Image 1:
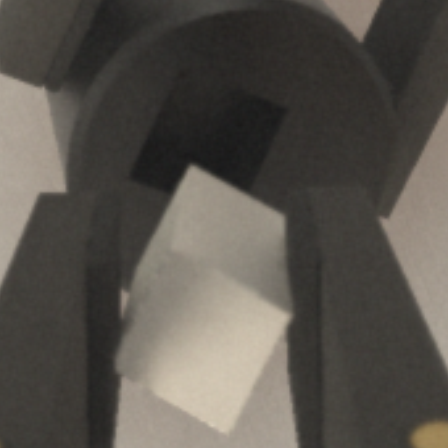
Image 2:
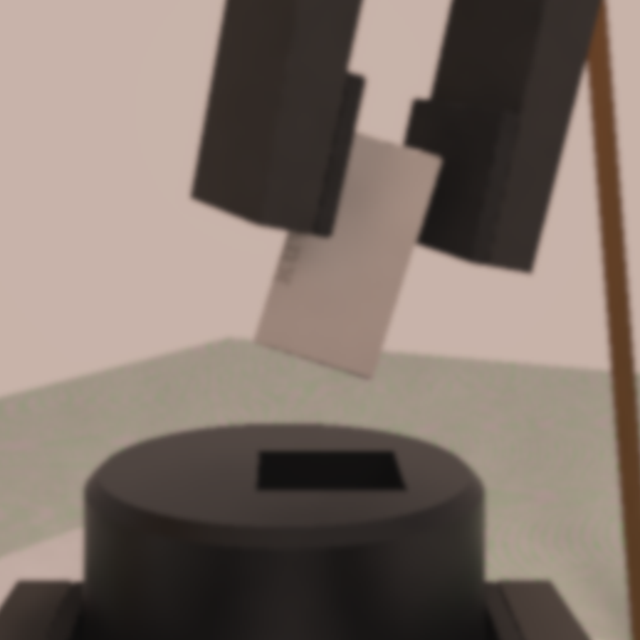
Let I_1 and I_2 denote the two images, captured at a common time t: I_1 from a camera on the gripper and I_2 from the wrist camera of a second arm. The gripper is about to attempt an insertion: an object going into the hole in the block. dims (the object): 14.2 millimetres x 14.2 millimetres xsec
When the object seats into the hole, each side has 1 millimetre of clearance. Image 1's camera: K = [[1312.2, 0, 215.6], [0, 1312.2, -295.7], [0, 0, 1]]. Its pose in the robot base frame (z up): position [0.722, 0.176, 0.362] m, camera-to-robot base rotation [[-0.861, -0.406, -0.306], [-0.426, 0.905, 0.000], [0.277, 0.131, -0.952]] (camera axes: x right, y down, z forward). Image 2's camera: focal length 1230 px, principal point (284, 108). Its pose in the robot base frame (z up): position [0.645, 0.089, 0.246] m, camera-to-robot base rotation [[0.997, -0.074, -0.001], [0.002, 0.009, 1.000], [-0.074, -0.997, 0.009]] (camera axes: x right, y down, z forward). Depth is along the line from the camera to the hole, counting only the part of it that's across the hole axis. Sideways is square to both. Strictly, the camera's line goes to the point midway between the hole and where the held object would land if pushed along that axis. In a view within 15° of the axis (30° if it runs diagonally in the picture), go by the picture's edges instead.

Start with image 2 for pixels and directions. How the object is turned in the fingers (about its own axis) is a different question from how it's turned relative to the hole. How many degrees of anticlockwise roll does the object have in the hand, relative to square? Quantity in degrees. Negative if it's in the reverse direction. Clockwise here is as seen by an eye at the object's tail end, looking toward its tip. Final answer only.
-29
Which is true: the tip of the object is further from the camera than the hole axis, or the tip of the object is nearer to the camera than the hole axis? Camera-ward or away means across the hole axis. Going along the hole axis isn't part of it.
further
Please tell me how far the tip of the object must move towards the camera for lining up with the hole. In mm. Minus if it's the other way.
7.1
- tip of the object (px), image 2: (313, 350)
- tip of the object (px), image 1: (215, 243)
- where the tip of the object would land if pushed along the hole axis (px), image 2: (313, 453)
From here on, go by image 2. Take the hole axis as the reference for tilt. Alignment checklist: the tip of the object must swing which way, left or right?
right
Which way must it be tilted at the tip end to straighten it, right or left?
right
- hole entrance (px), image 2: (328, 469)
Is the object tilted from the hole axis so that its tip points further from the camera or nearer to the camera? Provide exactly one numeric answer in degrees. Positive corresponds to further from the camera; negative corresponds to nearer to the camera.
0
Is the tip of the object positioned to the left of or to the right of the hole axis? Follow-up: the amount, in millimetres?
1.8 mm left
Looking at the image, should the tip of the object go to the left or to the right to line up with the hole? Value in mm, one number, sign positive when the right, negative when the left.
1.8
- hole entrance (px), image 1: (208, 143)
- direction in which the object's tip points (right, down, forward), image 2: [-0.30, 0.95, 0.00]
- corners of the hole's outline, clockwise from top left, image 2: (258, 450), (394, 450), (407, 491), (255, 491)
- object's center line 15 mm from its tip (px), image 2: (351, 230)
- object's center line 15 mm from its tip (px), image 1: (207, 294)
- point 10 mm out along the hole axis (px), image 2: (328, 381)
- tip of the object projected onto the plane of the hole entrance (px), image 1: (196, 196)
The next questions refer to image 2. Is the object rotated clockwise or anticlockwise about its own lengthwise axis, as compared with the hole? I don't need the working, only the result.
clockwise
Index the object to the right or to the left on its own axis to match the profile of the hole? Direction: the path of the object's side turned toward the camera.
right
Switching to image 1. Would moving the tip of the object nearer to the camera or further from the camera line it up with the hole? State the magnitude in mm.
5.9 mm nearer
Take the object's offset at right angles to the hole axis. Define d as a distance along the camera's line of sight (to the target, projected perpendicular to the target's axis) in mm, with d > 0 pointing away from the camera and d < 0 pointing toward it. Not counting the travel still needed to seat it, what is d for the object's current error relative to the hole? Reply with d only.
5.9
